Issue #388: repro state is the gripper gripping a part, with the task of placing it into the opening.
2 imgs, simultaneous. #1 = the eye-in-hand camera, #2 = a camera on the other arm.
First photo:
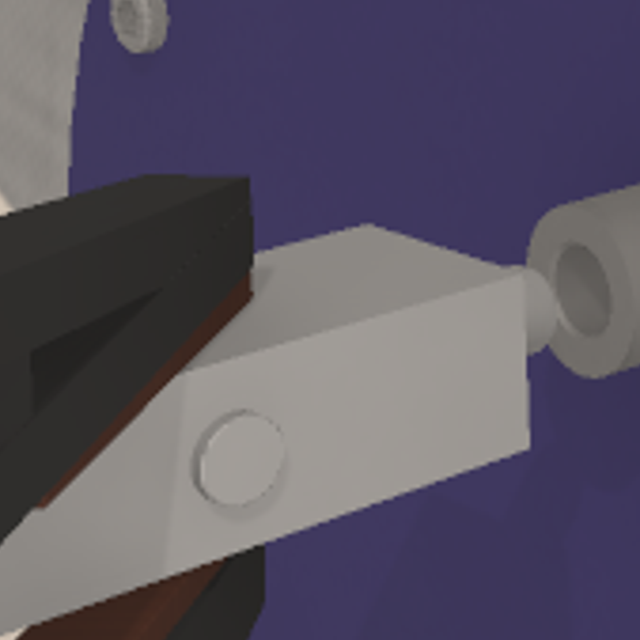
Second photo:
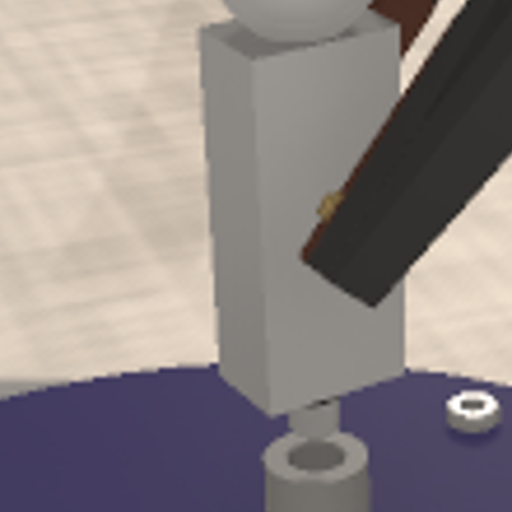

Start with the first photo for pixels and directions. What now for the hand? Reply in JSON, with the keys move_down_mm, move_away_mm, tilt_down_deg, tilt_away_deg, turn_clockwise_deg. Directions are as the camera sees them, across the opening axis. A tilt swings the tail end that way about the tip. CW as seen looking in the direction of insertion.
{"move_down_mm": 0.0, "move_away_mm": -0.1, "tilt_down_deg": 0, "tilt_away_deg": 0, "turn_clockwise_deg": 0}
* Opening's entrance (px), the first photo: (579, 291)
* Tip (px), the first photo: (533, 306)
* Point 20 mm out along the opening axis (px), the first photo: (210, 404)
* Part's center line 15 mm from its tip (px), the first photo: (256, 390)
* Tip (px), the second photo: (314, 427)
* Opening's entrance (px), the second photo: (315, 455)
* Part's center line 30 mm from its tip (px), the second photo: (301, 83)
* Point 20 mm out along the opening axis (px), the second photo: (307, 237)
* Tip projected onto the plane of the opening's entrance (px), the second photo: (315, 456)
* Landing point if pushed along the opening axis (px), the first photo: (578, 292)
